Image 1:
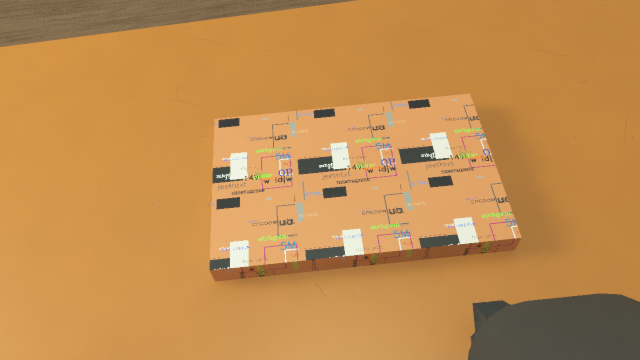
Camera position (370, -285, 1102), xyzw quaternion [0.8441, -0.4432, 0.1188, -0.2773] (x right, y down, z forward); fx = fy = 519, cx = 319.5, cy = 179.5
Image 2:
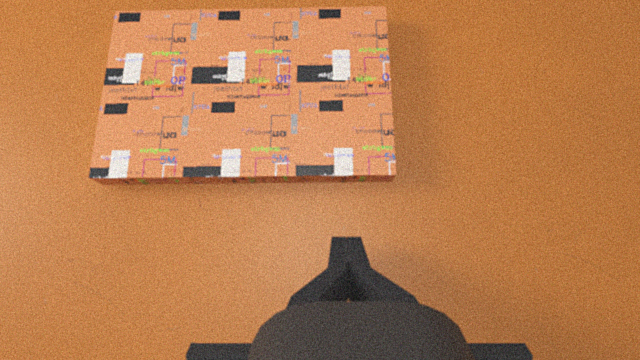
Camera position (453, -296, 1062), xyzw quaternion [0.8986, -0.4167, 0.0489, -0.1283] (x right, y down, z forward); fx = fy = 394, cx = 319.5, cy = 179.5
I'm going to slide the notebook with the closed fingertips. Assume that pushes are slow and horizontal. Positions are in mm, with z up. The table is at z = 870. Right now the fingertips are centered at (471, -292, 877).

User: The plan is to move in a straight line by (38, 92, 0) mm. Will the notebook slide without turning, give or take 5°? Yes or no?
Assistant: No

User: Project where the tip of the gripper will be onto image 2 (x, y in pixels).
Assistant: (256, 84)

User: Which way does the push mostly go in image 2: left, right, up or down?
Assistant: up

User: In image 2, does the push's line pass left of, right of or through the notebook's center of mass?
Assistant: Right of it

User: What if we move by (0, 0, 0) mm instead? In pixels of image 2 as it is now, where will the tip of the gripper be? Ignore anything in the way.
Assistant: (345, 254)
